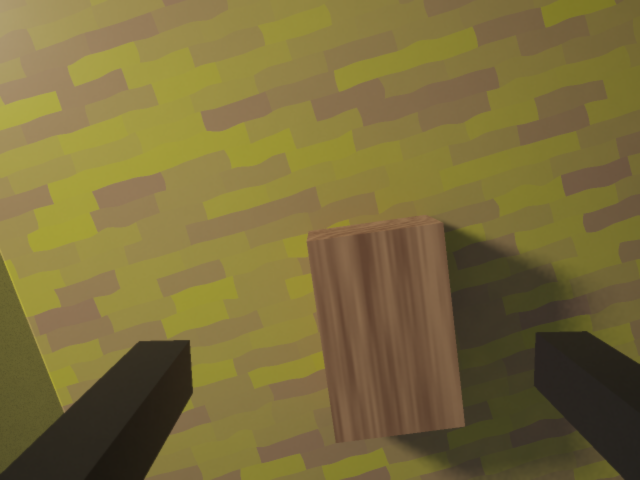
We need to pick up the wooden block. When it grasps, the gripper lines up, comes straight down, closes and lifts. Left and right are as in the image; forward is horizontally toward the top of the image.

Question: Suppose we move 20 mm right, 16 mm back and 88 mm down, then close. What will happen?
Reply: It's held firmly, and lifts cleanly.
